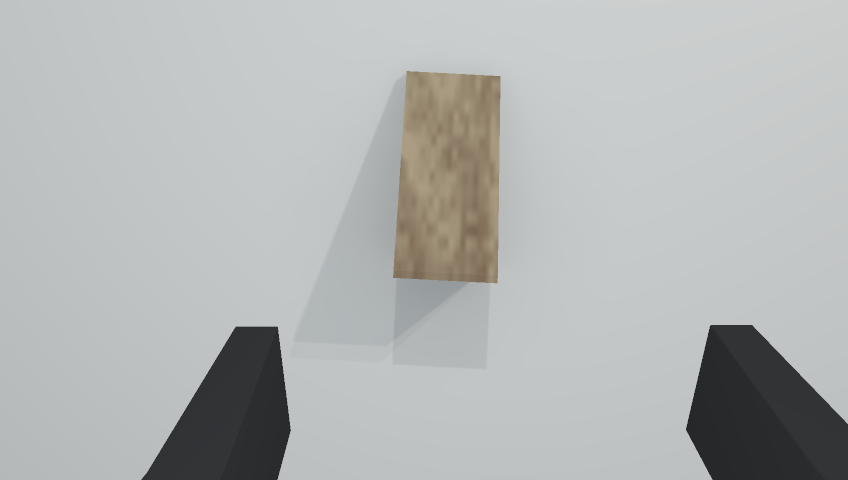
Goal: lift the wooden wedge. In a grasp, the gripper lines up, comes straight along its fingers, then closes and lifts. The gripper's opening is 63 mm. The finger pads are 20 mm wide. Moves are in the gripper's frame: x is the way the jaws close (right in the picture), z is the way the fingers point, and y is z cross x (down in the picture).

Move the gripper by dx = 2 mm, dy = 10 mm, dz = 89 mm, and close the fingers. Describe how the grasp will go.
It's held firmly, and lifts cleanly.
